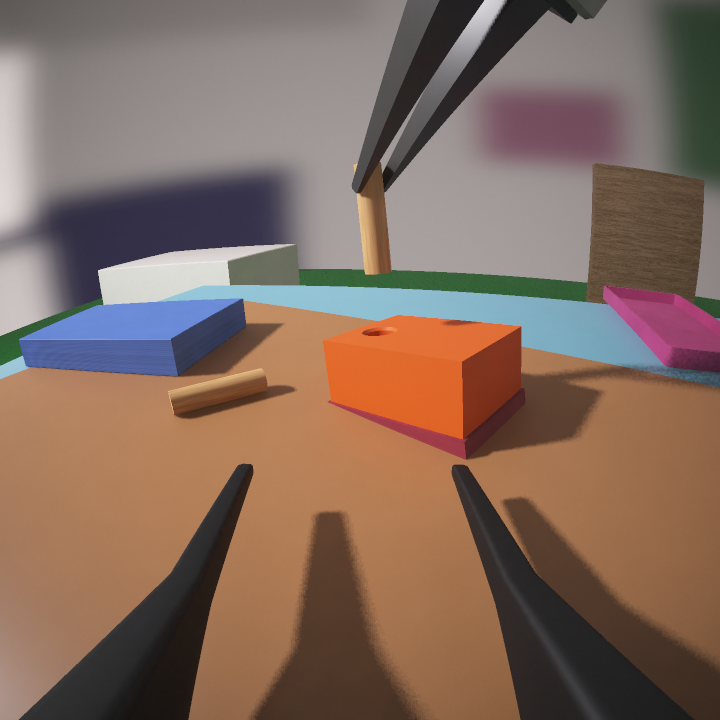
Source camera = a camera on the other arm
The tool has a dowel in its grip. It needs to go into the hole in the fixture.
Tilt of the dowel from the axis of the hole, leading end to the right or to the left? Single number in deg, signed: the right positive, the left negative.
0

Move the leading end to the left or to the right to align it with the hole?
Left

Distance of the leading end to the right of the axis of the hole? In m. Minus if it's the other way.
0.002
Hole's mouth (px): (379, 331)
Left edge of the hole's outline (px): (364, 332)
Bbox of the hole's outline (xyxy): [364, 327, 394, 335]
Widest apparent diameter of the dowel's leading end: 27 px
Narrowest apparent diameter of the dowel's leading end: 3 px
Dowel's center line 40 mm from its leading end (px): (369, 187)
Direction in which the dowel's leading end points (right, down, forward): [0.10, 0.94, 0.31]
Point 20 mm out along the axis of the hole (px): (375, 290)

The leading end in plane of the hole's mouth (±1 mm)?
No
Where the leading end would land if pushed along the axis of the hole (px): (384, 331)
